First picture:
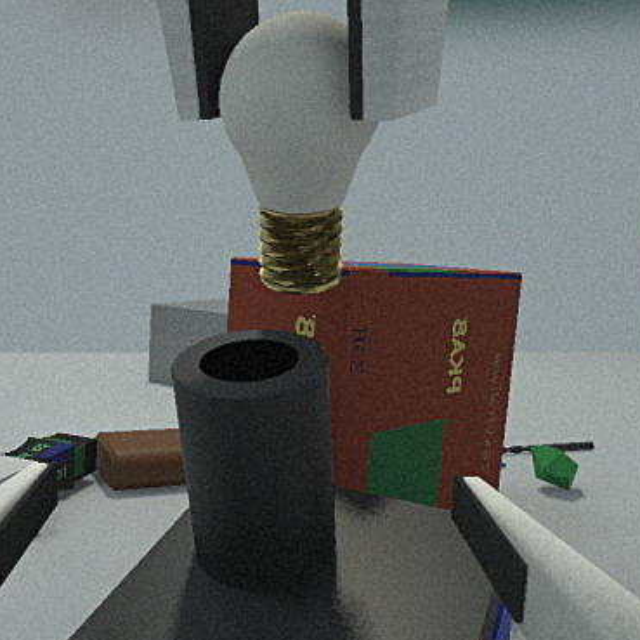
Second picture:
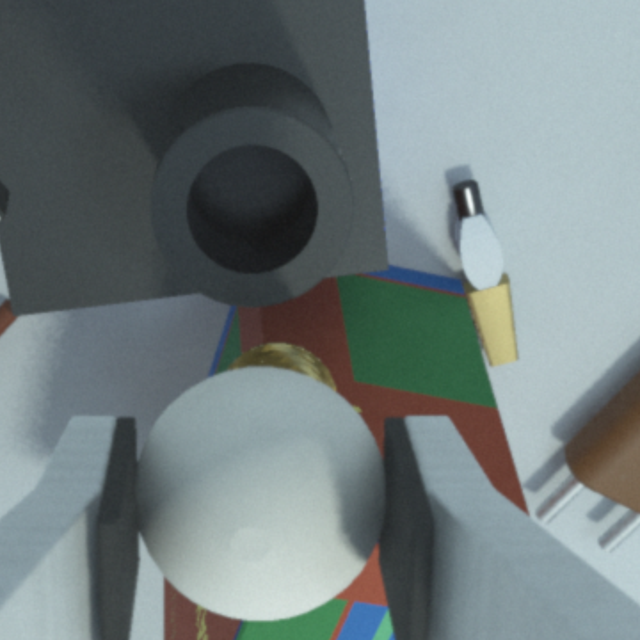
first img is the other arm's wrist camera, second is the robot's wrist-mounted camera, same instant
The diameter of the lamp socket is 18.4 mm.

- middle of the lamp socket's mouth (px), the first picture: [249, 359]
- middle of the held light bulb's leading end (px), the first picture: [300, 278]
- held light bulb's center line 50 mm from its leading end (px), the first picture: [300, 14]
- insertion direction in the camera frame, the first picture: [0.08, 0.91, 0.40]
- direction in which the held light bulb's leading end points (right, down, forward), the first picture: [0.04, 0.87, 0.49]
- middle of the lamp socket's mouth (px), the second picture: [252, 210]
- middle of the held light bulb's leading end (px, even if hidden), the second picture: [278, 397]
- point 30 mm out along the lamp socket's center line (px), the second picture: [256, 271]
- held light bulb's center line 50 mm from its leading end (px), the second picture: [250, 543]
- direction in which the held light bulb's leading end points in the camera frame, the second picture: [0.09, -0.33, 0.94]
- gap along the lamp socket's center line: 6.7 mm
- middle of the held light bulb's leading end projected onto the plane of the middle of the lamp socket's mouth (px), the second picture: [276, 380]
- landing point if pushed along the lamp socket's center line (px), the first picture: [302, 309]
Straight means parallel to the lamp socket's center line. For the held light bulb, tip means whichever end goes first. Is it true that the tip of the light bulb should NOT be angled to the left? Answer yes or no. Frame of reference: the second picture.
no
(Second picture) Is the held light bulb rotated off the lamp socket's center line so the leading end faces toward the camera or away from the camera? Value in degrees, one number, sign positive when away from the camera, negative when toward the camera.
3
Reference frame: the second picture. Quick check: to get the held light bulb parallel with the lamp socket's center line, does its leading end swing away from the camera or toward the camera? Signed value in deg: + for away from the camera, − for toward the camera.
-3
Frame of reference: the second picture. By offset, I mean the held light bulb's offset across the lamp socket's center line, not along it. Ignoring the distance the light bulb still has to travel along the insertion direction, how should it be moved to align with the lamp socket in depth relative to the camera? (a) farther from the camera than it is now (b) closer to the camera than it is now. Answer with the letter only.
b
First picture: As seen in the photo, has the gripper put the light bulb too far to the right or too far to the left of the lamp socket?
It has put it too far to the right.
